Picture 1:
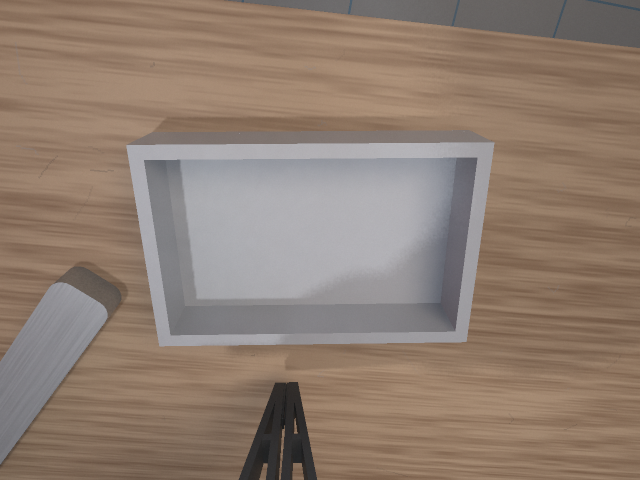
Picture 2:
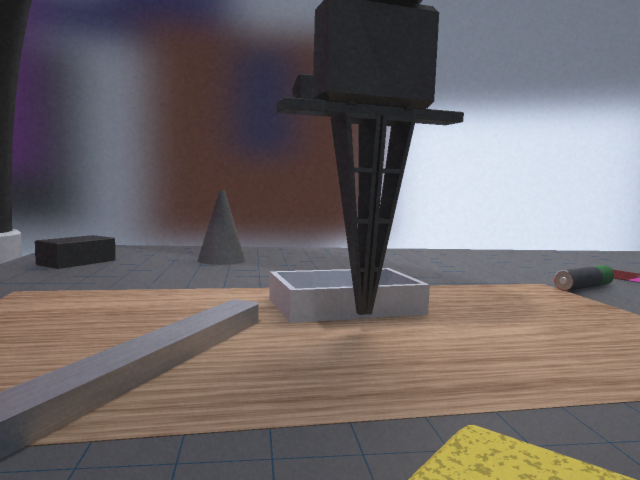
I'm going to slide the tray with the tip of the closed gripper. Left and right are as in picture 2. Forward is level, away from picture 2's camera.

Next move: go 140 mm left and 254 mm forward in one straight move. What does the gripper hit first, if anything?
The tray
